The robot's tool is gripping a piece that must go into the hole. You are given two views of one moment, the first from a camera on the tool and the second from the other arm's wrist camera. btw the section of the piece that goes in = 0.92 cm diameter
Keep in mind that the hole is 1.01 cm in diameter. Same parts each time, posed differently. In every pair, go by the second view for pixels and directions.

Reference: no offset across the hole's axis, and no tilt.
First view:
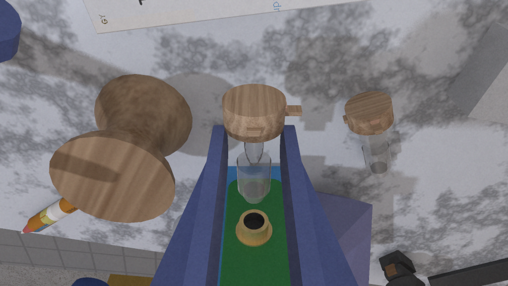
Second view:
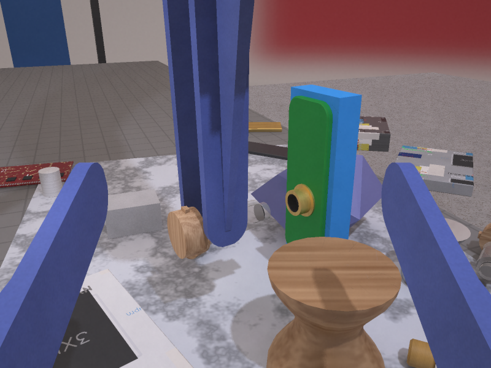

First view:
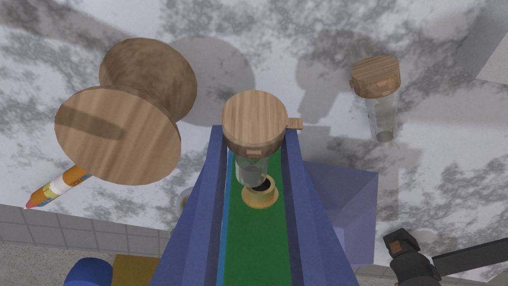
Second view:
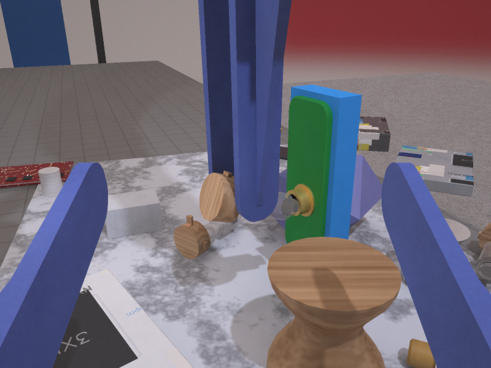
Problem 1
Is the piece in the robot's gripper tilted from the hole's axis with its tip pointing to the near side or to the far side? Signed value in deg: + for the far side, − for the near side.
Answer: 9
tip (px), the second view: (293, 207)
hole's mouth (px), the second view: (292, 203)
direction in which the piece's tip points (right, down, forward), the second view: [0.83, 0.13, 0.55]

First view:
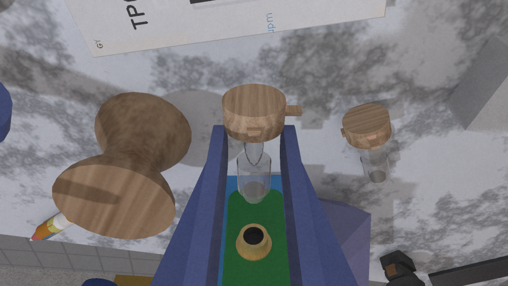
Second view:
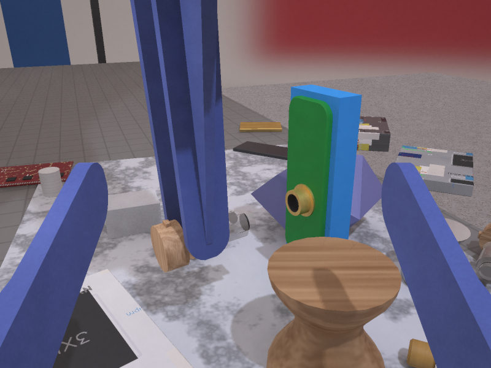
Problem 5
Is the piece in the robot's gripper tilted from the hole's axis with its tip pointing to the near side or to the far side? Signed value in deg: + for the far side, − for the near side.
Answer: -2
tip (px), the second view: (251, 219)
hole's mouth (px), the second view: (292, 203)
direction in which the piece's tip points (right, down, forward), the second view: [0.87, -0.24, 0.44]

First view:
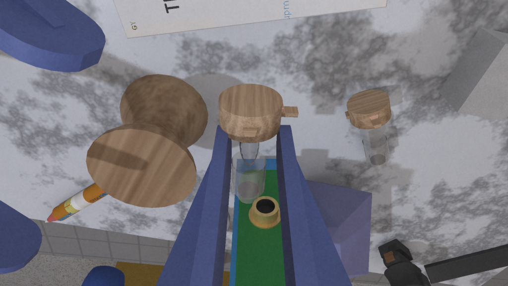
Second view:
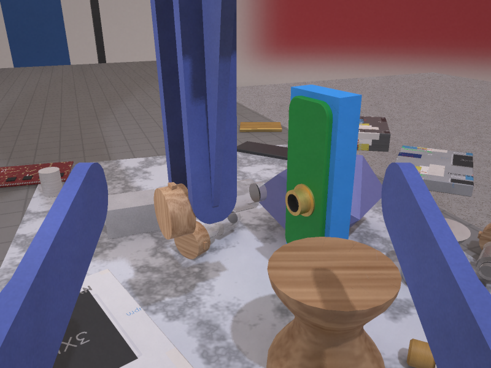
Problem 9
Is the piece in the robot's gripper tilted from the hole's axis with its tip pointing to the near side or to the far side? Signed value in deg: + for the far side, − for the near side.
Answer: -2
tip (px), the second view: (262, 190)
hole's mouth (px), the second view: (292, 203)
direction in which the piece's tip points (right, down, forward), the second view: [0.87, -0.19, 0.45]

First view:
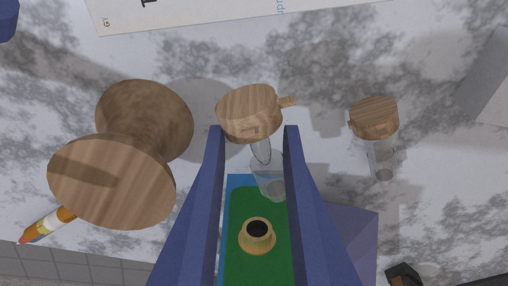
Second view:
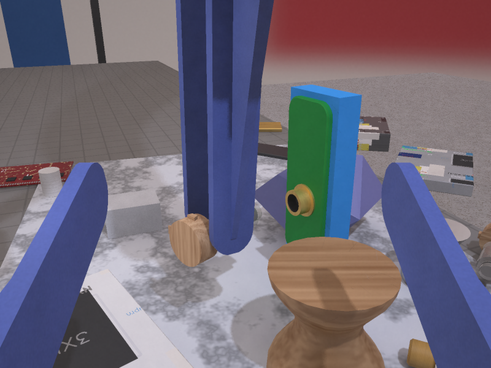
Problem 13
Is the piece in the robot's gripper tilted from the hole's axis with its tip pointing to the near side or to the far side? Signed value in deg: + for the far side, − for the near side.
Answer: 15
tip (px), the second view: (255, 211)
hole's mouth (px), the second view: (292, 203)
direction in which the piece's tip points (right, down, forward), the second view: [0.67, -0.26, 0.69]
